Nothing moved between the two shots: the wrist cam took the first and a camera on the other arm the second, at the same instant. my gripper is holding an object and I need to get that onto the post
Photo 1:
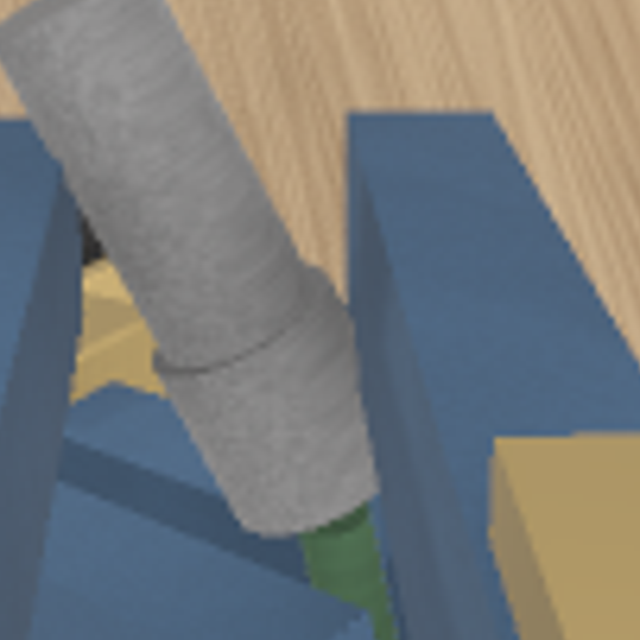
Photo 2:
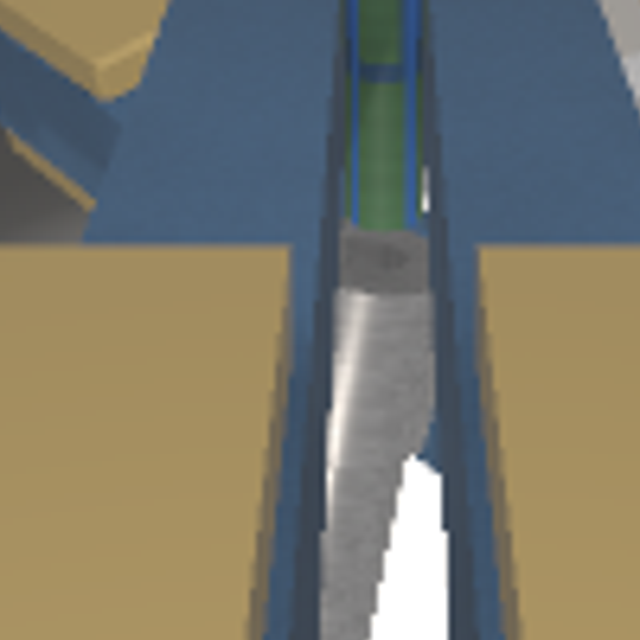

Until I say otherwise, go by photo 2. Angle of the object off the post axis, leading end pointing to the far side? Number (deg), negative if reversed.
10
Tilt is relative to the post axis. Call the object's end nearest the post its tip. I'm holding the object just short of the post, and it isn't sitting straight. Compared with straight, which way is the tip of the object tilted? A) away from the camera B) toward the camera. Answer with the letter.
A
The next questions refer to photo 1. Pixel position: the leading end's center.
[324, 474]
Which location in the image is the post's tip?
[333, 514]
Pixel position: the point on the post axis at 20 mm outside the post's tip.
[293, 332]
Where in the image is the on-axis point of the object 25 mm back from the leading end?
[205, 257]
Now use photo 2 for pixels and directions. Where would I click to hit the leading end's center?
[370, 253]
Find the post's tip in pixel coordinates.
[383, 211]
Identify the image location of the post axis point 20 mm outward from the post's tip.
[383, 383]
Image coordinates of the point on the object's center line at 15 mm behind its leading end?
[342, 391]
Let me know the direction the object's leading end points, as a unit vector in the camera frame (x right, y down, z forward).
[0.19, -0.96, -0.19]
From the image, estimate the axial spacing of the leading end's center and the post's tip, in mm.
5.9
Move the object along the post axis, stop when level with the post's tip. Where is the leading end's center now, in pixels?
[369, 202]
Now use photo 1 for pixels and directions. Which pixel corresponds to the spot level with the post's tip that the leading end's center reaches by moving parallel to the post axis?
[335, 526]
